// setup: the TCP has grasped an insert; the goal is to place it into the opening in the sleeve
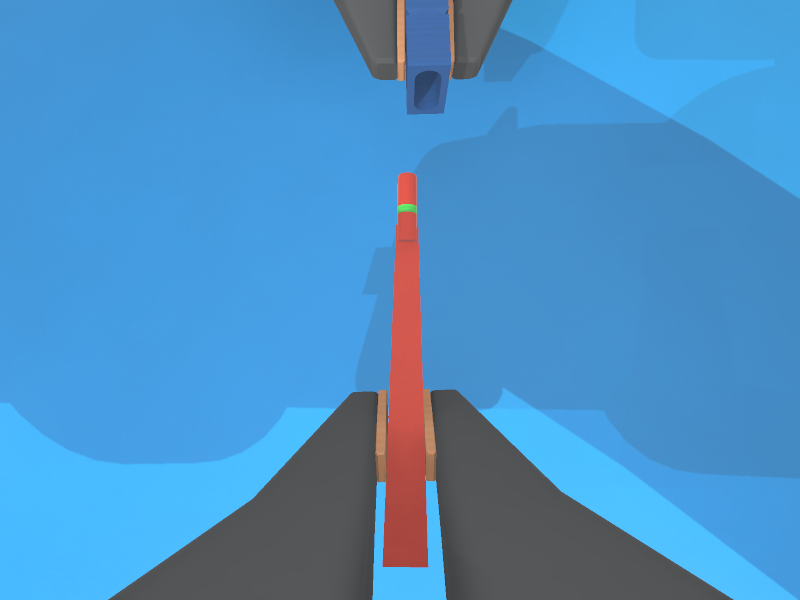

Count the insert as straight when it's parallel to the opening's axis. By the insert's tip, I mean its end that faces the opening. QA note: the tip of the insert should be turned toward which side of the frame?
Left
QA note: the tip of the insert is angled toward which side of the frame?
Right
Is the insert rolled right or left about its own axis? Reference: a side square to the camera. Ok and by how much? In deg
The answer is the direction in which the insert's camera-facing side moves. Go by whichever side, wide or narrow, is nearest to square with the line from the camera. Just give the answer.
0°
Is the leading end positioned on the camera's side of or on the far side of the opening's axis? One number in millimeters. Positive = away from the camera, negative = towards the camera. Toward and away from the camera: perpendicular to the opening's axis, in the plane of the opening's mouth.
-0.6
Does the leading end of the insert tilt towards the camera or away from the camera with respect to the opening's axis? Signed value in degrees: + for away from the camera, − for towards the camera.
0
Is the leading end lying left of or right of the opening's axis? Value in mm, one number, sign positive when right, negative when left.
-4.2
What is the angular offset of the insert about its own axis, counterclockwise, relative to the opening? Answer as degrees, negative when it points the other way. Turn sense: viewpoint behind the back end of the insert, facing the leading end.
0
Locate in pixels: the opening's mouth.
[427, 91]
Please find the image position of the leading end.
[407, 184]
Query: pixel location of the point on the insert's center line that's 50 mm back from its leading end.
[405, 476]
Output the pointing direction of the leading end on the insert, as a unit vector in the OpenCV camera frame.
[0.01, -0.99, 0.16]
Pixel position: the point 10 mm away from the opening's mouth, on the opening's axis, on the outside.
[428, 142]
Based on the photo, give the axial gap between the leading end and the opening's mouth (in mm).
18.3 mm
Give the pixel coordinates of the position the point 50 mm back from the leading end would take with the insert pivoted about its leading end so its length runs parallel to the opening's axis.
[414, 476]
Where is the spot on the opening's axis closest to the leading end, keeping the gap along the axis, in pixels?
[430, 185]
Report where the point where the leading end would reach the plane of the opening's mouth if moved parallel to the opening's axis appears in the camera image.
[404, 91]
